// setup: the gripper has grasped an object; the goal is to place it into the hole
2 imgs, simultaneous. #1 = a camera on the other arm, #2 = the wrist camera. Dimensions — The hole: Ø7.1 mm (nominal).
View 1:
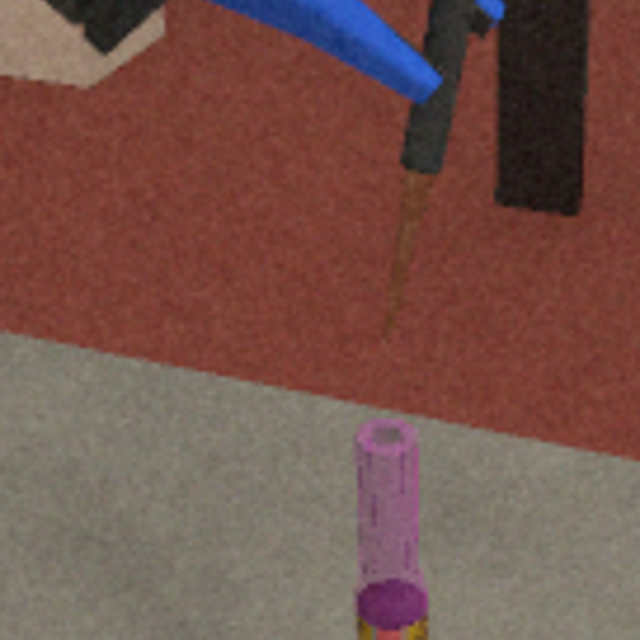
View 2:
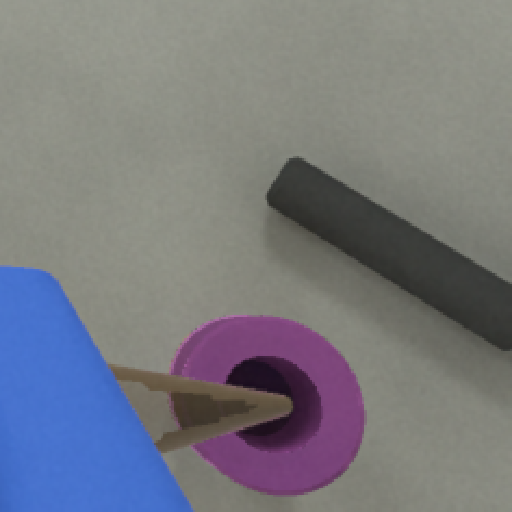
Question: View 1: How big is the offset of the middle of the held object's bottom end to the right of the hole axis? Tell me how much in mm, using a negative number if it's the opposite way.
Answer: 0.4
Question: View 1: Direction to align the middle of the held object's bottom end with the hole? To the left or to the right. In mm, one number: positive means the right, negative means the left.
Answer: -0.4
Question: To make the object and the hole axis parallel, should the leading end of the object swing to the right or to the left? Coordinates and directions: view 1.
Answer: Right
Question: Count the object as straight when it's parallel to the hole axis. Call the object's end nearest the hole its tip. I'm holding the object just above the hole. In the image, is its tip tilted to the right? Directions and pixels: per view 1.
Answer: No
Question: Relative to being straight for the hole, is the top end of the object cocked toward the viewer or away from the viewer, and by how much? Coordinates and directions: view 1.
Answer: Away from the viewer, 16.0°
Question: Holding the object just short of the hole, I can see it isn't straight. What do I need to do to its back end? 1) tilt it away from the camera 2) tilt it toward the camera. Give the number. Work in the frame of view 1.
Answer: 2
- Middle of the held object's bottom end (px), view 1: (385, 345)
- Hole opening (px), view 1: (386, 434)
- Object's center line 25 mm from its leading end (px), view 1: (408, 228)
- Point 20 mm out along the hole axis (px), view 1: (383, 355)
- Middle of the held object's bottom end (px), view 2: (282, 405)
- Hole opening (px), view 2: (271, 403)
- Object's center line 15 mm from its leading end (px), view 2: (196, 409)
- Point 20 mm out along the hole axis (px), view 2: (286, 409)
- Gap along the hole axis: 22.3 mm
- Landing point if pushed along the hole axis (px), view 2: (266, 400)
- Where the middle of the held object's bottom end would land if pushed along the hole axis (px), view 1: (388, 434)
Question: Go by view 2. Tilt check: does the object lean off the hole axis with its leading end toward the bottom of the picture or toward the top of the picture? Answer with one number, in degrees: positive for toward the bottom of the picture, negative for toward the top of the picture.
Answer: -0.2
